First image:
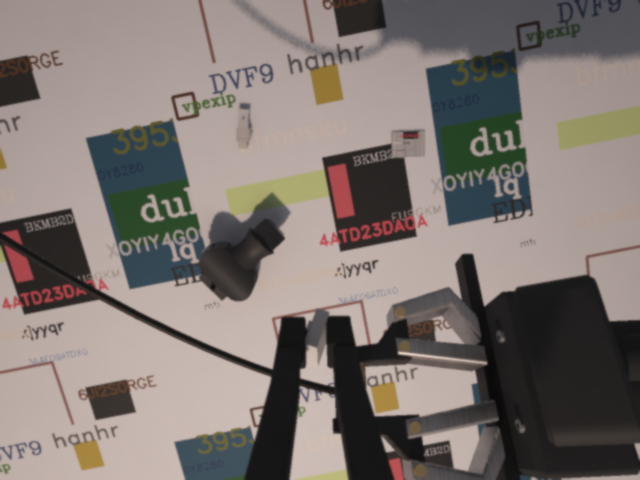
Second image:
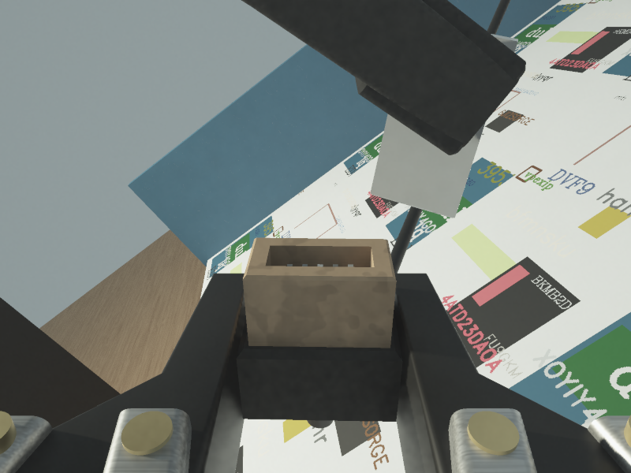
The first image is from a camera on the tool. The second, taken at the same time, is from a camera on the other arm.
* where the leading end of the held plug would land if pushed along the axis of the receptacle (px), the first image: [317, 351]
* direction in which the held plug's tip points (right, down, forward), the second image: [-0.15, 0.87, 0.47]
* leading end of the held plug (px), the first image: [317, 350]
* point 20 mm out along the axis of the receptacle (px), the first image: [357, 380]
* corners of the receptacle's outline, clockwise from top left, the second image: [269, 245], [371, 246], [374, 267], [265, 266]

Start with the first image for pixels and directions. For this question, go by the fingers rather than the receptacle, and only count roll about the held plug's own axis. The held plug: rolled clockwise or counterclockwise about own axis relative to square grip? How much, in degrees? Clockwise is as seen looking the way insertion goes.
clockwise, 19.8 degrees

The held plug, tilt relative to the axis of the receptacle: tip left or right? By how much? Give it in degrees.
right, 0.8 degrees
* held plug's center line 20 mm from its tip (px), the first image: [317, 332]
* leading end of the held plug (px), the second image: [414, 201]
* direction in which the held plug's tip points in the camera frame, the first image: [0.01, 0.56, 0.83]
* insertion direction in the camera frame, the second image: [0.00, 0.88, 0.48]
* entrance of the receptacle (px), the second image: [320, 255]
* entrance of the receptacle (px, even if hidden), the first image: [353, 386]
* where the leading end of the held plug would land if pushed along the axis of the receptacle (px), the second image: [413, 210]

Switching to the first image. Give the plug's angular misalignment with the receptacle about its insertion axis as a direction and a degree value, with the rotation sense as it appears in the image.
clockwise 19.7 deg

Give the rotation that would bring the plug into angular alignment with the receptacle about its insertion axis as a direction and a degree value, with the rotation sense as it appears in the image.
anticlockwise 19.7 deg
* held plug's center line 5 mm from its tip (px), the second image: [422, 171]

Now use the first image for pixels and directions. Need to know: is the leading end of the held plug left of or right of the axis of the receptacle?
left

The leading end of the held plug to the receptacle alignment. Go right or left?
right
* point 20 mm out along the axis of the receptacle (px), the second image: [320, 101]

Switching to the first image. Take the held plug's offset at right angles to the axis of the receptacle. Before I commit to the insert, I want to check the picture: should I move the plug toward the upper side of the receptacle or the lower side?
Move it toward the lower side in the picture.

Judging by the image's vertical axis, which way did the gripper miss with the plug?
Up

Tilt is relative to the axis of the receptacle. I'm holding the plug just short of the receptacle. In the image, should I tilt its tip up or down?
Up

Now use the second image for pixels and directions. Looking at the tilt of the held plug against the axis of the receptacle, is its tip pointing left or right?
left
